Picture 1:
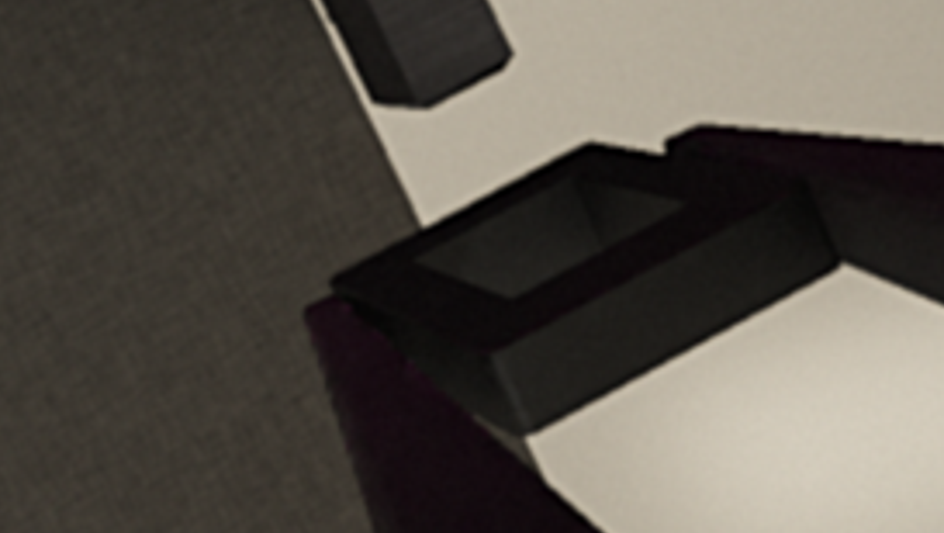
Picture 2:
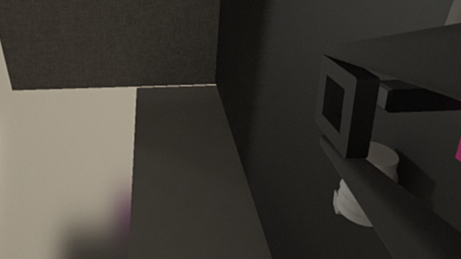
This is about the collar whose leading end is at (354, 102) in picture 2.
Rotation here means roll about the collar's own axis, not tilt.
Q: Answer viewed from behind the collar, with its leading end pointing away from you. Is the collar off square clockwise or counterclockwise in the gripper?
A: Clockwise
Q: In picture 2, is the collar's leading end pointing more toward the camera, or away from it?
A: Away
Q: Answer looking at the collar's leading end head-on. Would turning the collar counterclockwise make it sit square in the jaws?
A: No
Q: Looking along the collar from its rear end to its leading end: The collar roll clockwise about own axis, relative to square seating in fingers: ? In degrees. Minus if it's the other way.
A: 8
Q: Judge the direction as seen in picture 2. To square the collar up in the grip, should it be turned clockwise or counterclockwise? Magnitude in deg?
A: Counterclockwise, 8 degrees
